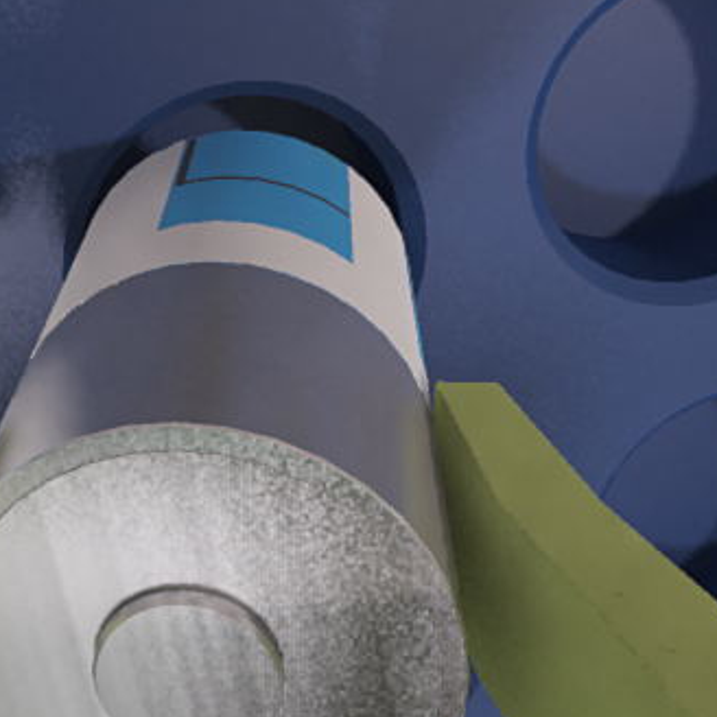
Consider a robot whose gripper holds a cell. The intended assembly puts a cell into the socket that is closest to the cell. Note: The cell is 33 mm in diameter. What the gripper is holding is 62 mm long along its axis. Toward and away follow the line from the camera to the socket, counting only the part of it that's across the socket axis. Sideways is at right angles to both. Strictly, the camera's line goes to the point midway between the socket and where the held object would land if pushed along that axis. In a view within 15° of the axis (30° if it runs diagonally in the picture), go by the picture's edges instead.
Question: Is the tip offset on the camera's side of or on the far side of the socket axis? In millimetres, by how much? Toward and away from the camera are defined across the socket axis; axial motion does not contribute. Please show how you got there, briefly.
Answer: Tip at (242, 287), socket at (246, 260)
Gap along the axis ≈ 4.0 mm
Pushed straight in, it lands at (234, 272)
Its miss has a component of 4.9 px away from the camera
Scale that way ≈ 8.9 px/mm
Offset = 4.9 / 8.9 = 0.6 mm
So: far side, 0.6 mm
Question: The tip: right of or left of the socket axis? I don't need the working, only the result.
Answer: left
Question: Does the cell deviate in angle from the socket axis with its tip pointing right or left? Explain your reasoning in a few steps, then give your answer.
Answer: Tip at (242, 287)
50 mm back along its center line: (203, 567)
If it were straight, that would be at (390, 562)
The difference has a component of 166.2 px left
At about 14.79 px/mm, that's 166.2 / 14.79 = 11.2 mm
Its tail end leans asin(11.2 / 50) = 13° that way, so its tip points right
So: right
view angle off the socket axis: 24°
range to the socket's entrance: 14.7 cm
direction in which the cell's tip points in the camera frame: [0.16, -0.34, 0.93]
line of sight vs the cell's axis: 22°
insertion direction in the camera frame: [-0.09, -0.33, 0.94]
